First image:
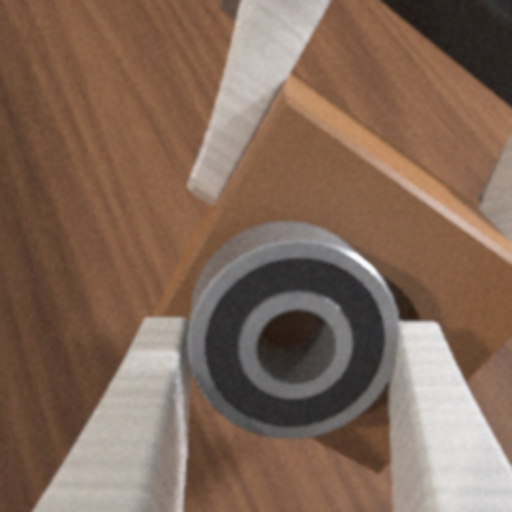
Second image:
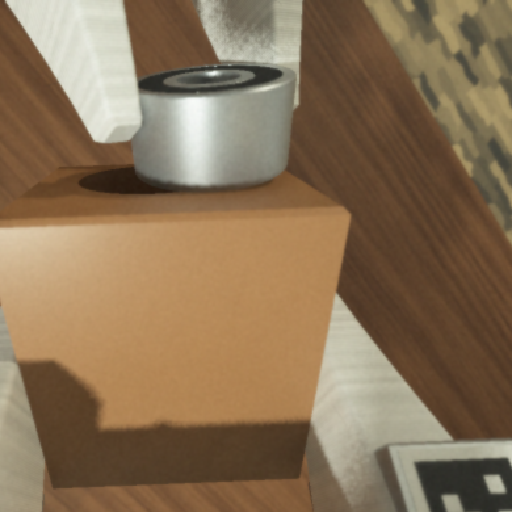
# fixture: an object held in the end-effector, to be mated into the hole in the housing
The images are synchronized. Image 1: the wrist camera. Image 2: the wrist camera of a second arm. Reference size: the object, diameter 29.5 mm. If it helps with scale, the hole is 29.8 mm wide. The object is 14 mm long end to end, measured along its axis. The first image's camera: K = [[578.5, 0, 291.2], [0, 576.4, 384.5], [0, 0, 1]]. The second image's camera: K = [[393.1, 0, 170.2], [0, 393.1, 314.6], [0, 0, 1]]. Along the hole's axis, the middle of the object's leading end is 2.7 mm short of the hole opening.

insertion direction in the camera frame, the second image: [0.03, 0.87, 0.50]
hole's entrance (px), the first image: (335, 348)
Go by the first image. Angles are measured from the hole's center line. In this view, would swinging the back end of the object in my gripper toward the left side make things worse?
No
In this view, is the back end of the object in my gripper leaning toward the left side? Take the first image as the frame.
No
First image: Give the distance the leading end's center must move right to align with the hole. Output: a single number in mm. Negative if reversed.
8.2
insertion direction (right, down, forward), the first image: [0.01, -0.53, 0.85]
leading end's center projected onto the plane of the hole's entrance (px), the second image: (209, 176)
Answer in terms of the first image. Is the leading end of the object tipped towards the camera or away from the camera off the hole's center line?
away
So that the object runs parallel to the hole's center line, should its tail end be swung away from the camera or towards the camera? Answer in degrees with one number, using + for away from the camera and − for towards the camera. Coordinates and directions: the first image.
6
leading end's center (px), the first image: (284, 315)
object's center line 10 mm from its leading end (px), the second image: (208, 105)
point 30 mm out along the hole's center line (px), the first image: (349, 460)
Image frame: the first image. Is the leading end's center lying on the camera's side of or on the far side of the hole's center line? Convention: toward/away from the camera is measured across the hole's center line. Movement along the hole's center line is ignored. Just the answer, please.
camera's side
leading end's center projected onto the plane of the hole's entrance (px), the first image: (284, 308)
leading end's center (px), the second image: (209, 162)
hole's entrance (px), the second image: (152, 177)
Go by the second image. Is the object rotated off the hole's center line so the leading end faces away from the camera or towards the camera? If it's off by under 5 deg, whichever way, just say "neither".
away
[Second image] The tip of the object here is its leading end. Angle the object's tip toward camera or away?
toward
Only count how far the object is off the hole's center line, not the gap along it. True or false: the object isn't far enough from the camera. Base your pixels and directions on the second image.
True
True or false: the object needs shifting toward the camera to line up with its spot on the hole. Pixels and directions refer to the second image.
False
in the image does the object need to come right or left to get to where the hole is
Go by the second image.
left
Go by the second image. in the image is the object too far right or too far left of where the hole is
too far right
